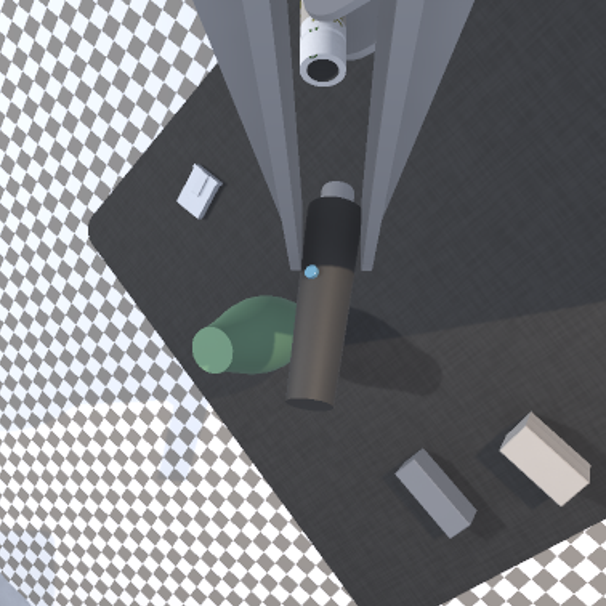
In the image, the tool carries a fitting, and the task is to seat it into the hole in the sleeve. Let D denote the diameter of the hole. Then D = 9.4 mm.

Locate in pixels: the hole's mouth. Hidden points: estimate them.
(322,70)
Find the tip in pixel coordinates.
(338,190)
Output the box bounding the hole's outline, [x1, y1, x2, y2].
[306, 59, 339, 81]
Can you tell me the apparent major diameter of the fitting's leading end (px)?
31
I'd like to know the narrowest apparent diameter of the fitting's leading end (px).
17
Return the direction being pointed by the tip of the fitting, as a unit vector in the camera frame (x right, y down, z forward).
[0.12, -0.96, 0.25]
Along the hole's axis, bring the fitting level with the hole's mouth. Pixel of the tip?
(338,75)
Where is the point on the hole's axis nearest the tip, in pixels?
(321,186)
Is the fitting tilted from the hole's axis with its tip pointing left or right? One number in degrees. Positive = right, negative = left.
7
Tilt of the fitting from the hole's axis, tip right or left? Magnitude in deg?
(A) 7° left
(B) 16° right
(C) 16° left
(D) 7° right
D
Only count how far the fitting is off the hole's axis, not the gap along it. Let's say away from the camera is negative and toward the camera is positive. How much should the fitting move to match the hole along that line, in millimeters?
+2.0 mm
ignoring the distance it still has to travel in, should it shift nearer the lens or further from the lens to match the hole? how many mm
nearer the lens, 2.0 mm
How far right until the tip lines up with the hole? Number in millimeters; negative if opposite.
-4.7
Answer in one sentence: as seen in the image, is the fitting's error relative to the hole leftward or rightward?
Its error is rightward.
